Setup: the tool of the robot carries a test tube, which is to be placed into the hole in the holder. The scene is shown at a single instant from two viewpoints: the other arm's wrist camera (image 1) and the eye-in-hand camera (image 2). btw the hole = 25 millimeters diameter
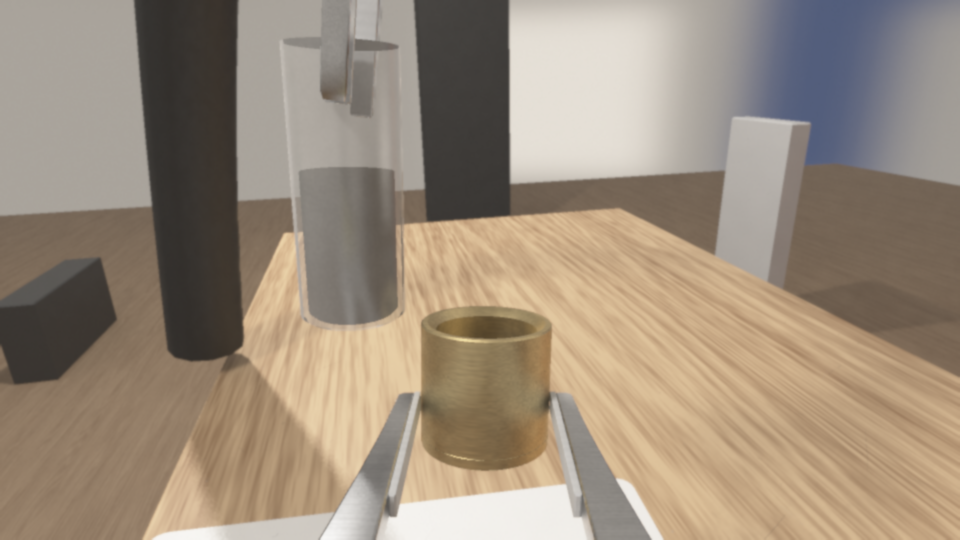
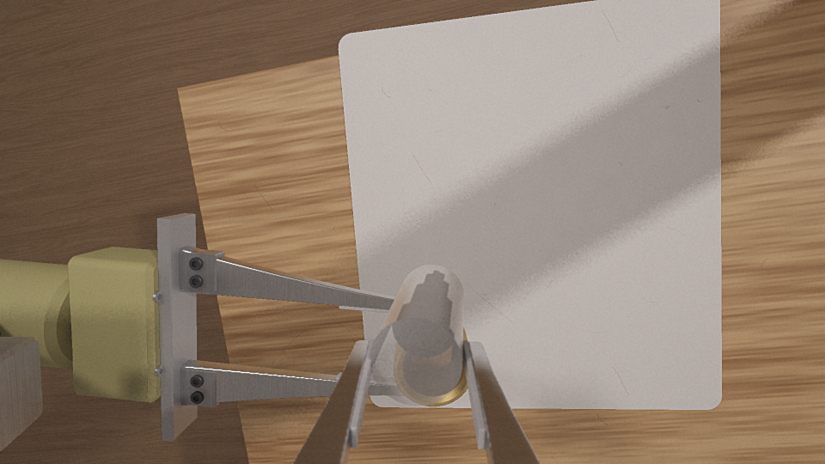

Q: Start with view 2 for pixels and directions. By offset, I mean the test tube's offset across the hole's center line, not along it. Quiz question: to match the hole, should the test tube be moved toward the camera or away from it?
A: Away from it
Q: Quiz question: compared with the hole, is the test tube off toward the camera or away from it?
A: Toward it
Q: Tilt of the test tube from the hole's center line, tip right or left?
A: right
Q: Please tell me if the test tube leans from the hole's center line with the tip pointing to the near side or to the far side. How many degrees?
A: far side, 1°
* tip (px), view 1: (354, 313)
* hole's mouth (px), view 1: (486, 321)
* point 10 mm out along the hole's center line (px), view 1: (487, 281)
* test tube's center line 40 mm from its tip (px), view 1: (346, 143)
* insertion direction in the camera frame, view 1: [-0.02, 0.98, 0.18]
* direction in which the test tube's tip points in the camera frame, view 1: [-0.02, 0.96, 0.28]
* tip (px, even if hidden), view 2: (432, 294)
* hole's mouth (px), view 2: (433, 370)
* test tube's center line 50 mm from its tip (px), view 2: (419, 346)
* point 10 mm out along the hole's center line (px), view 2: (434, 382)
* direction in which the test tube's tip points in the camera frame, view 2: [0.11, -0.17, 0.98]
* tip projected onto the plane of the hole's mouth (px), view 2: (432, 293)
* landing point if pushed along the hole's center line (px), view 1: (354, 322)
